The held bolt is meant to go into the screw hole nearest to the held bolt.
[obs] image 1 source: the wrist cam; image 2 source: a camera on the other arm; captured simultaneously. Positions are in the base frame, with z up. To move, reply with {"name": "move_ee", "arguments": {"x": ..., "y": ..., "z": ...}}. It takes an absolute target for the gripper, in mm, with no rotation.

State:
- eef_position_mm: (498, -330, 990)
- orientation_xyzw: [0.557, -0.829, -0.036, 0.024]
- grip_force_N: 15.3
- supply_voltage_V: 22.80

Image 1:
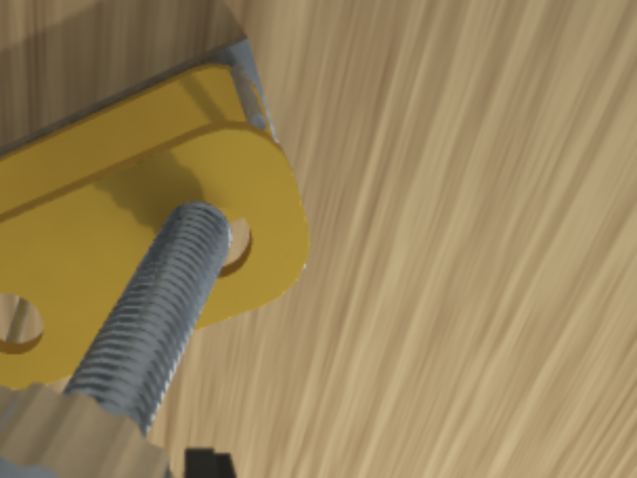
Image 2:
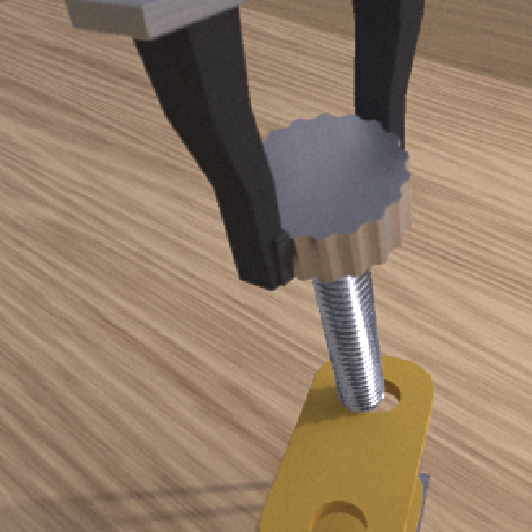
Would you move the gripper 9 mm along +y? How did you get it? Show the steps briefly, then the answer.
Now at (498, -330, 990)
Move by (0, 9, 0)
x: 498 + 0 = 498
y: -330 + 9 = -321
z: 990 + 0 = 990
=> {"name": "move_ee", "arguments": {"x": 498, "y": -321, "z": 990}}
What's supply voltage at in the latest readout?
22.80 V
